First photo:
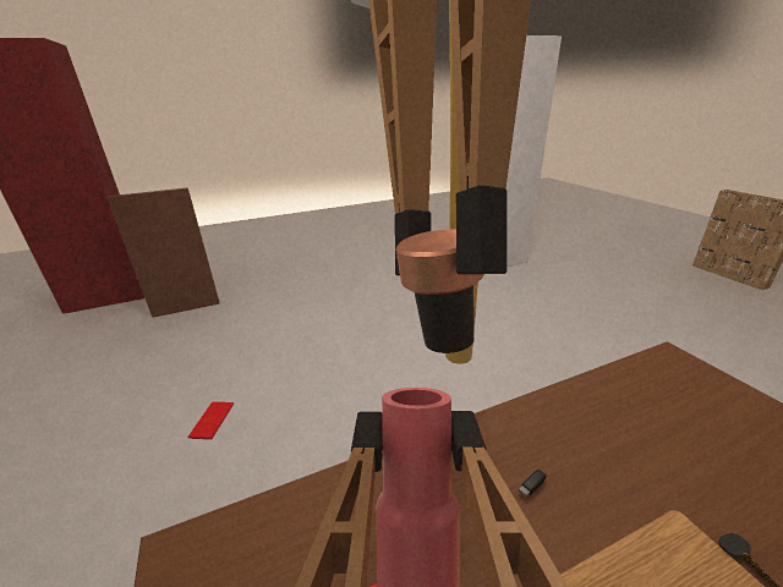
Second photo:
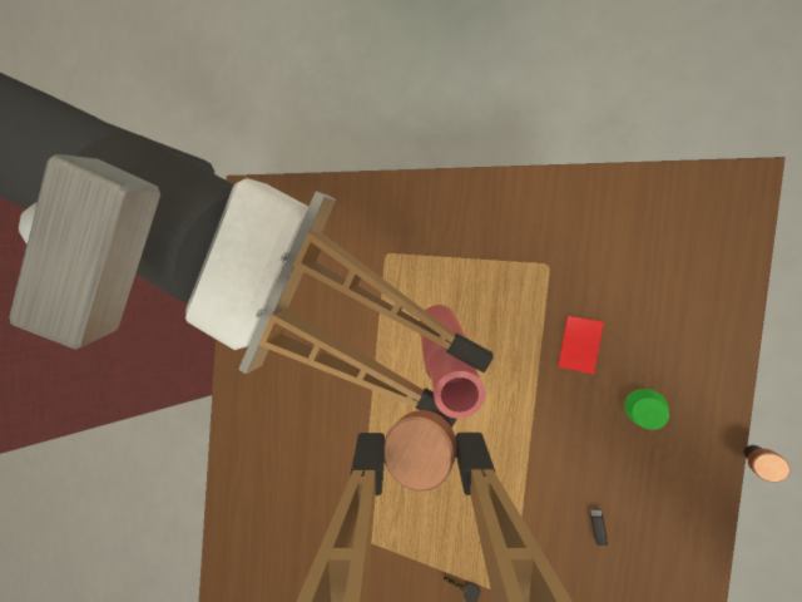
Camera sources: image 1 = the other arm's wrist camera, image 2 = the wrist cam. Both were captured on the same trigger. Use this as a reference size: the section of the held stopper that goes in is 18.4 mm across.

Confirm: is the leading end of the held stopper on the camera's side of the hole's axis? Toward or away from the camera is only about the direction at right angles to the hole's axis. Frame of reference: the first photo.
Yes
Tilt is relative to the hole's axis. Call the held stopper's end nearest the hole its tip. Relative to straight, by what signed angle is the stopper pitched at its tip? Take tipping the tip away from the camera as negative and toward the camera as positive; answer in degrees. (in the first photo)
-21°
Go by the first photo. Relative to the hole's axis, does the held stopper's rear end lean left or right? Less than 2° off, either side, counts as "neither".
Left
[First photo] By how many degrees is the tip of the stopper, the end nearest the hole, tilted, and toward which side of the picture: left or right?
6° to the right
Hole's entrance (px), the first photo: (416, 397)
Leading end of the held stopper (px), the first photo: (449, 340)
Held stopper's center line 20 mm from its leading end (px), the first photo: (442, 284)
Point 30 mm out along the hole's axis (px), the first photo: (415, 315)
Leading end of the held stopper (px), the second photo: (433, 428)
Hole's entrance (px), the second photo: (459, 395)
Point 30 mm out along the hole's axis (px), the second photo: (469, 428)
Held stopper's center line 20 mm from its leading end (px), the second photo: (424, 442)
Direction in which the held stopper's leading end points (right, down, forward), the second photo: [0.25, 0.05, 0.97]
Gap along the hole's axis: 23 mm
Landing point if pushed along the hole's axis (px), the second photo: (430, 403)
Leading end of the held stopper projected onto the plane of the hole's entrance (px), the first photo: (449, 406)
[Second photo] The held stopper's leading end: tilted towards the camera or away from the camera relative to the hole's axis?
Away
